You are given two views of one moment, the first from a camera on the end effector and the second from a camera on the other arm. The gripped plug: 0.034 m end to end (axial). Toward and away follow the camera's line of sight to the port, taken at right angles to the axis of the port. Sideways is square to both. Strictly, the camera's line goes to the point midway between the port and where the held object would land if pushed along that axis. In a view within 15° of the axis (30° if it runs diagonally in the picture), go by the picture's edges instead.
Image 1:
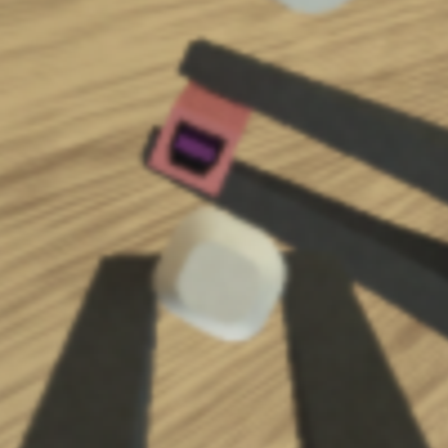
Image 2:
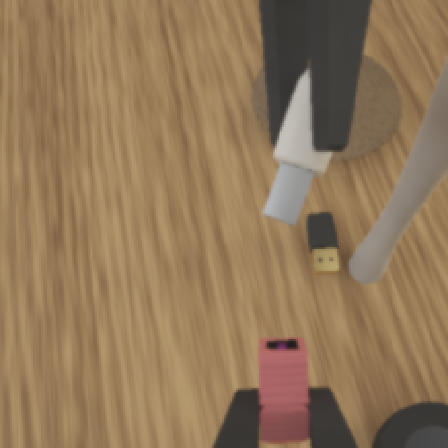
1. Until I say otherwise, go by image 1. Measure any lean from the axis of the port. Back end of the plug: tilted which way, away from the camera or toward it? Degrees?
Toward the camera, 21°
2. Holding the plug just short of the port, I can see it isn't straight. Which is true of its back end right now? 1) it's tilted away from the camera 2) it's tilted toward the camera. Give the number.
2
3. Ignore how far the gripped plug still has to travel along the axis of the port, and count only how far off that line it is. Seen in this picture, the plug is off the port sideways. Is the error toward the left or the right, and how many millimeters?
Toward the right, 9.6 mm
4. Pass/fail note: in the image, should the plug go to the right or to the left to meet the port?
To the left
